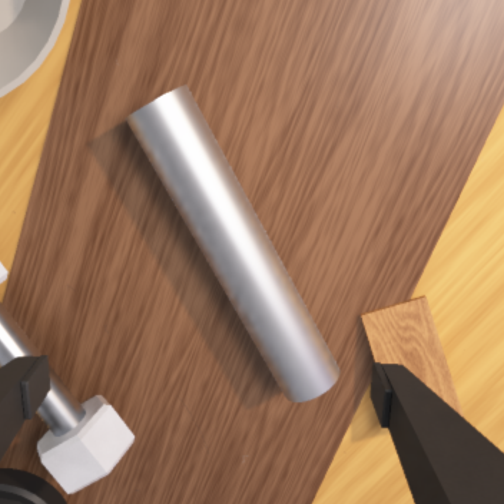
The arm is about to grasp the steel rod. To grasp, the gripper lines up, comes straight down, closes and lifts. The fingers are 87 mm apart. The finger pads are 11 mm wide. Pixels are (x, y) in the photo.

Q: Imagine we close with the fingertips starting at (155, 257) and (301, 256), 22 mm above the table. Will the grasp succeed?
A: No
